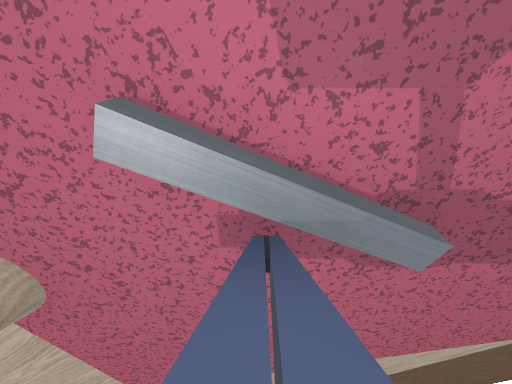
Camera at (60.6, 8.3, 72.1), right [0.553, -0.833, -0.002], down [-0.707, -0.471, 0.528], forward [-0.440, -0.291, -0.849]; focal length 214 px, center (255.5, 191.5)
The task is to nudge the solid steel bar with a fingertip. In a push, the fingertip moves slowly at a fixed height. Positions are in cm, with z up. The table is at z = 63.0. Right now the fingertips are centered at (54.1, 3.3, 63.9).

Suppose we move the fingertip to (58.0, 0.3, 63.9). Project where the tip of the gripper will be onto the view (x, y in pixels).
(363, 218)

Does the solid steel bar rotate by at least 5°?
Yes

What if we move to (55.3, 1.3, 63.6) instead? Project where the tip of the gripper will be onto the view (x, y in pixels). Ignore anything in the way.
(309, 239)
